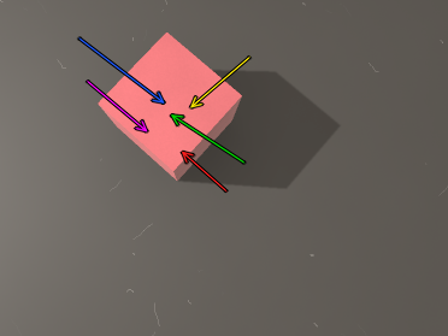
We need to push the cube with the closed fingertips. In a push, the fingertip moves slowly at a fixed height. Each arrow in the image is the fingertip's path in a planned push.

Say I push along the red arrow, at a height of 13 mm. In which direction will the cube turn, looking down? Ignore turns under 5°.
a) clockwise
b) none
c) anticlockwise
a
